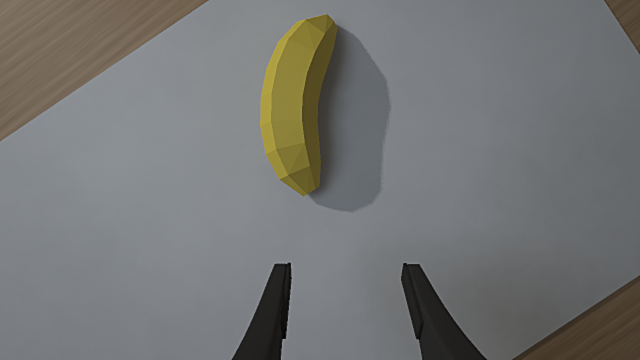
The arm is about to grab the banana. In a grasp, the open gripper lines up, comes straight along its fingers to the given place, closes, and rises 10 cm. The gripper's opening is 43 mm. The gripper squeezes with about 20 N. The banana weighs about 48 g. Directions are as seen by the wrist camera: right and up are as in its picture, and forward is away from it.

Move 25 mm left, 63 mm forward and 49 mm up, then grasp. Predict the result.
It's held firmly, and lifts cleanly.

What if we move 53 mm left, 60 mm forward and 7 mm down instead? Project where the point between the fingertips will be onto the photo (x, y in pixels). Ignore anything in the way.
(243, 256)

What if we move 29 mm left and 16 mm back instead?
(264, 282)

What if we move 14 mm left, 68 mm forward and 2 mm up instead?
(313, 236)

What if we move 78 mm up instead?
(346, 69)

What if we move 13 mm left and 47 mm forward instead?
(314, 247)

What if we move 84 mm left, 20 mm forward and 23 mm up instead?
(154, 206)

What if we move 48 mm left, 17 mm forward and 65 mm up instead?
(233, 112)
